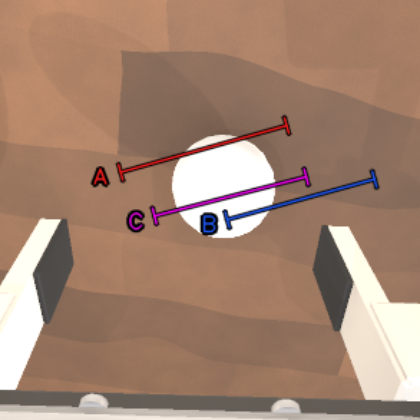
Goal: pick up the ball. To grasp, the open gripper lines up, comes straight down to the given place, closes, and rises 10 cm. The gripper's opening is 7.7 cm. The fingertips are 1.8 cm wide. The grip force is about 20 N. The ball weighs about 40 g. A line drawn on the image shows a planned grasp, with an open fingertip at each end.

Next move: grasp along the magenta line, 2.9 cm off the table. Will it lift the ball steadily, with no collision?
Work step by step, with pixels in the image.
Open fingertips: (154, 215) and (306, 176)
Way in: clear.
The fingers overlap it by 2.1 cm from their tips.
Width at the pads: 4.8 cm
Once gripped, the pads press on it about 10° from head-on.
Weight: about 40 g
Center of mass: (222, 185), 0.5 cm horizontally from the middle of where it's gripped
The pads can hold that.
Answer: Yes
